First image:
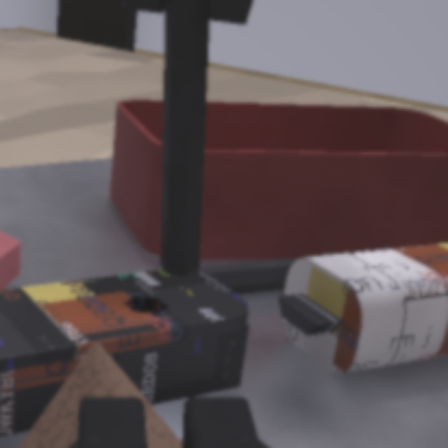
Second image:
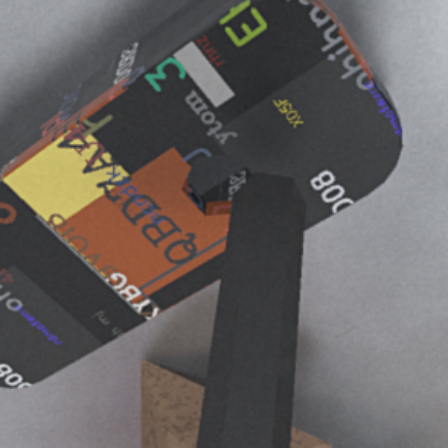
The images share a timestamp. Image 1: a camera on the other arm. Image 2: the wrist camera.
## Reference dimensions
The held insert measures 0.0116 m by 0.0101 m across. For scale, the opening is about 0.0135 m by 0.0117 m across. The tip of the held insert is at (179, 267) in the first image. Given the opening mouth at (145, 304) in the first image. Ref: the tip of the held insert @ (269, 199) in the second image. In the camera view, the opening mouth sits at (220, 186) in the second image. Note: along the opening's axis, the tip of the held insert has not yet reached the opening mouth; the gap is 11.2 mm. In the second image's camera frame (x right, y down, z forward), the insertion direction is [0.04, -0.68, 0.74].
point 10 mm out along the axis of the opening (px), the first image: (149, 273)
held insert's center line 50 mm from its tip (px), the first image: (184, 99)
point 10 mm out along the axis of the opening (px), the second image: (217, 219)
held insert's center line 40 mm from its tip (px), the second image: (247, 405)
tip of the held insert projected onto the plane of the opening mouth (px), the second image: (269, 162)
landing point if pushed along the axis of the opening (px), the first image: (175, 302)
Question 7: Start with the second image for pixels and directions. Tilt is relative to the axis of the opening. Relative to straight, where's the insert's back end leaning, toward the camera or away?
It's leaning away from the camera.
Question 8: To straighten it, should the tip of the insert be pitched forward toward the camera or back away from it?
The tip should be pitched back away from the camera.
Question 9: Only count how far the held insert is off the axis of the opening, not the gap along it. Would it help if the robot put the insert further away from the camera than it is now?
Yes
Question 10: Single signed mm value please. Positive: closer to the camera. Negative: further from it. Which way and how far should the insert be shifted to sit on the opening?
-5.0
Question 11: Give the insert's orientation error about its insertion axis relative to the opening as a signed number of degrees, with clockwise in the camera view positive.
14°
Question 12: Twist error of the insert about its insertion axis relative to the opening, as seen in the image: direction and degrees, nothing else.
clockwise 14°
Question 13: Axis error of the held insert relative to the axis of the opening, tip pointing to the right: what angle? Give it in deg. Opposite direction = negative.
+3
